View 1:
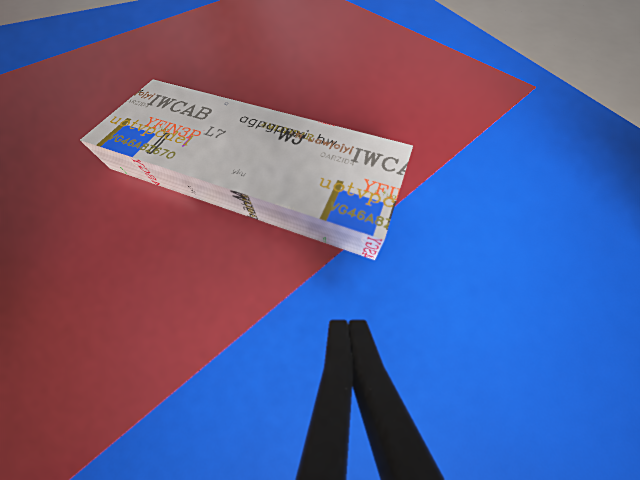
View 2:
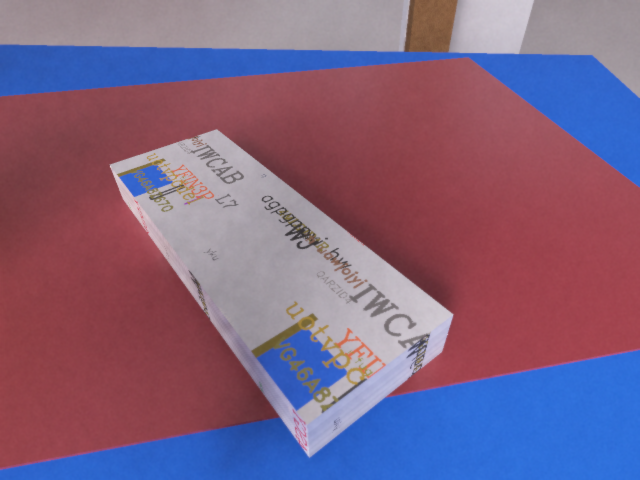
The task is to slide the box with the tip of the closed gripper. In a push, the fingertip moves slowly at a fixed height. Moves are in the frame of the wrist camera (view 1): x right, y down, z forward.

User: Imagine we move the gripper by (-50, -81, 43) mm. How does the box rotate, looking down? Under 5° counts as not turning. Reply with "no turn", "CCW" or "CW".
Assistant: CCW

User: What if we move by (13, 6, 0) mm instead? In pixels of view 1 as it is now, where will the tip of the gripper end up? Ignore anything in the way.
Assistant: (380, 348)

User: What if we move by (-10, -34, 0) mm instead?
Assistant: (320, 246)

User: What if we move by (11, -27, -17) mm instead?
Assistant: (388, 269)

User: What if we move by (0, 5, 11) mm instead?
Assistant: (345, 335)
